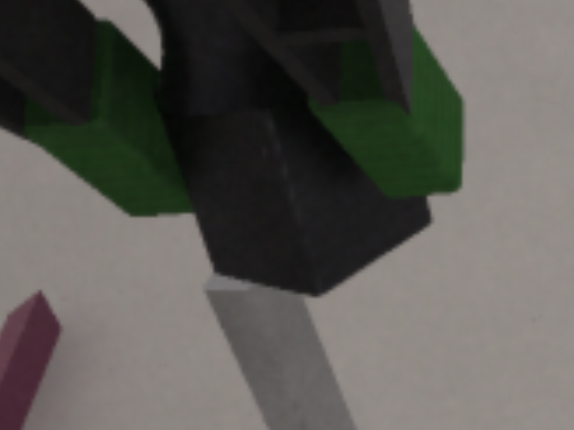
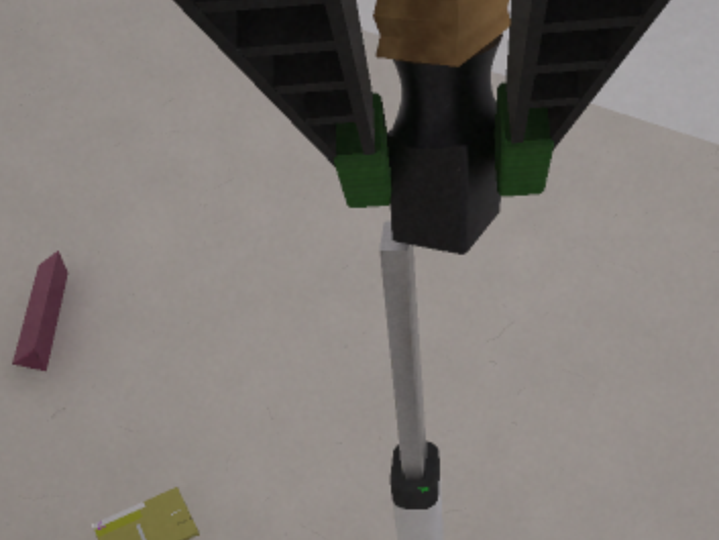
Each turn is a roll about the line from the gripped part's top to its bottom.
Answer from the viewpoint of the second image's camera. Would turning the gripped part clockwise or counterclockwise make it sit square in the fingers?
counterclockwise
